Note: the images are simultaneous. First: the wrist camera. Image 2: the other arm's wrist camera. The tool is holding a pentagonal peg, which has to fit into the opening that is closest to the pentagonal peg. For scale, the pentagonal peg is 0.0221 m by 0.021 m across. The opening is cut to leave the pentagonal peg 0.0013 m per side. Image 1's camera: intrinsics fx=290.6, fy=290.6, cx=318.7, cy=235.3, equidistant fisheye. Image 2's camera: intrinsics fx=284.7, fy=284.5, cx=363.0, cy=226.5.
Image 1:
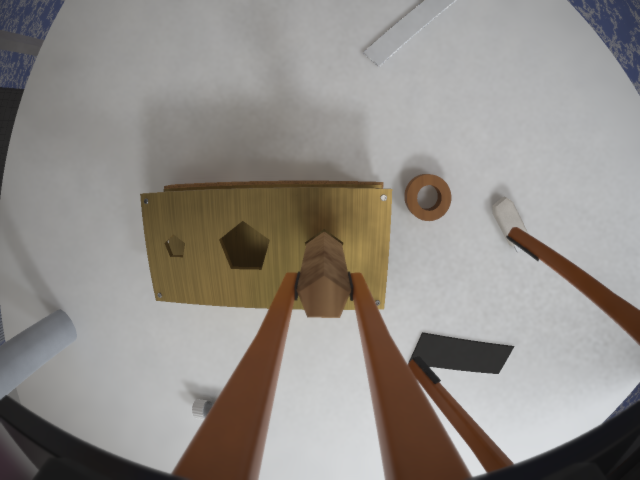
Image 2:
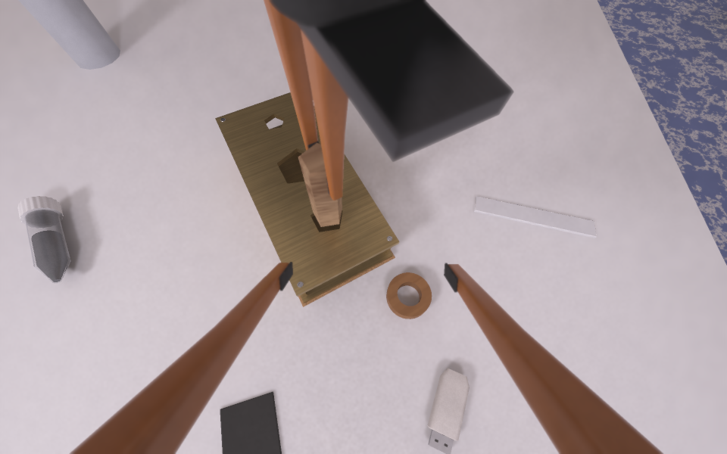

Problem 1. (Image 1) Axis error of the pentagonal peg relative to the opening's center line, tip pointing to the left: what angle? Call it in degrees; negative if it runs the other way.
0
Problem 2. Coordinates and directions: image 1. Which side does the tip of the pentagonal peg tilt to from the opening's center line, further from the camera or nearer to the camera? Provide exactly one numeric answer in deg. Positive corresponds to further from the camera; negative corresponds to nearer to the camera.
0
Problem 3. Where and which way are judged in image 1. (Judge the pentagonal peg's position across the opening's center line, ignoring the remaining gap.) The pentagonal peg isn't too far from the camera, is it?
No, it isn't.
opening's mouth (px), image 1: x=324, y=248
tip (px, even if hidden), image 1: x=324, y=249
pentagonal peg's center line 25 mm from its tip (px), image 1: x=324, y=262
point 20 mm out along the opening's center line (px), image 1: x=324, y=258
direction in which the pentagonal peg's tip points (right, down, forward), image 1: [0.02, -0.24, 0.97]
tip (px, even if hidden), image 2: x=328, y=214
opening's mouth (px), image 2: x=327, y=217
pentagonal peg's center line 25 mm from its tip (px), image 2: x=326, y=198
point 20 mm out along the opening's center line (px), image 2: x=325, y=206
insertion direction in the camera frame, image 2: [-0.05, 0.38, 0.92]
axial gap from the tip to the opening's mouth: 4.4 mm
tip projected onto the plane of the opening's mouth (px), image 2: x=328, y=217
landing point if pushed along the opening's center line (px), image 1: x=324, y=247
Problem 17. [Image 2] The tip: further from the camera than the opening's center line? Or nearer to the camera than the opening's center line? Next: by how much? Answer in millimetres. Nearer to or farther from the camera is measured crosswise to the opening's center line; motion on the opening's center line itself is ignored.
further, 0.4 mm
